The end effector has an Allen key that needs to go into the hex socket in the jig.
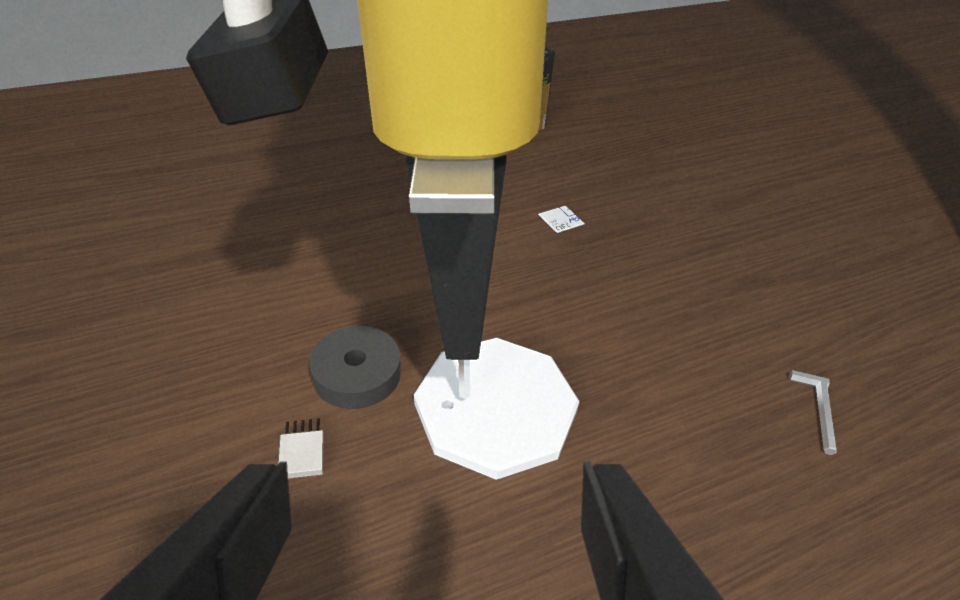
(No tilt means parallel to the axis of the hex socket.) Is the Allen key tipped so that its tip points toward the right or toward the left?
Its tip points toward the right.
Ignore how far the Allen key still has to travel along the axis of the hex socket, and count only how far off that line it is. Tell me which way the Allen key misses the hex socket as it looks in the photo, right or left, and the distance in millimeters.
Right, 7.9 millimeters
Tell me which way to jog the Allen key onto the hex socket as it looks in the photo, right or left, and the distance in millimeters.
Left, 7.9 millimeters
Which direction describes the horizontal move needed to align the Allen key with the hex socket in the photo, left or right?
Left
